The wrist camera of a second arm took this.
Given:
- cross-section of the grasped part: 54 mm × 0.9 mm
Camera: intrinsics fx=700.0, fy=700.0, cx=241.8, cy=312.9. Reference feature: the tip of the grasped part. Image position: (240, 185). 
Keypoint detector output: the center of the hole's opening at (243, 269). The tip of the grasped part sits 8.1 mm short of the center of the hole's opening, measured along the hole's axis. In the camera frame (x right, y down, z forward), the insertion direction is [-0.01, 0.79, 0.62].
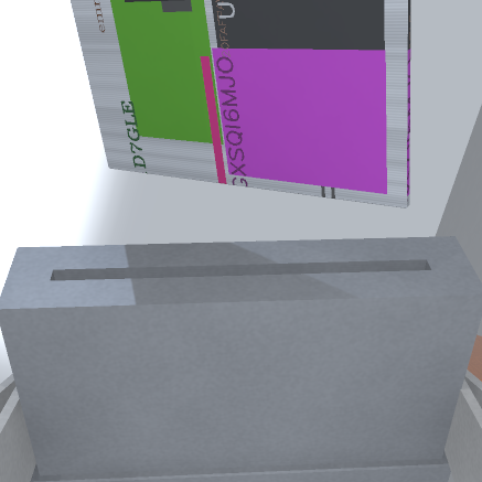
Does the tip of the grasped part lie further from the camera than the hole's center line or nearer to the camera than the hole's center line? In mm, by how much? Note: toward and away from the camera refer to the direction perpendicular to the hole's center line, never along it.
Further, 11.0 mm
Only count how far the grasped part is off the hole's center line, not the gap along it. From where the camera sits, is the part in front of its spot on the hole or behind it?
behind
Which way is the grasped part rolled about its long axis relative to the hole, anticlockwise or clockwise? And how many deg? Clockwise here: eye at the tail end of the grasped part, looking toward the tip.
Clockwise, 36°
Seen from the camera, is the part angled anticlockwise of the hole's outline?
No
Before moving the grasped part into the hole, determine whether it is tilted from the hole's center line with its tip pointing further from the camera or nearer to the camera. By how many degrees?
Nearer, 6°
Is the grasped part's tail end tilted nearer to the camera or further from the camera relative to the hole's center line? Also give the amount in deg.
Further, 6°
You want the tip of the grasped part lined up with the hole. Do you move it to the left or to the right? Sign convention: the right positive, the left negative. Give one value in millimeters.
0.6
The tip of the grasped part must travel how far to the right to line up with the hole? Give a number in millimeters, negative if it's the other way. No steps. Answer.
0.6
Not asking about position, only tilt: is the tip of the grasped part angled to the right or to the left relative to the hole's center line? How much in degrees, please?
Right, 7°
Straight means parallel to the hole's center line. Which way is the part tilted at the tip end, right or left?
Right
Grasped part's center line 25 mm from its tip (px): (217, 10)
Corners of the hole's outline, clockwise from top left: (52, 269), (426, 259), (431, 270), (49, 280)
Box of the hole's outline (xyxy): [49, 259, 431, 280]
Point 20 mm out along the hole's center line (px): (244, 143)
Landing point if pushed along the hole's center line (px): (239, 230)
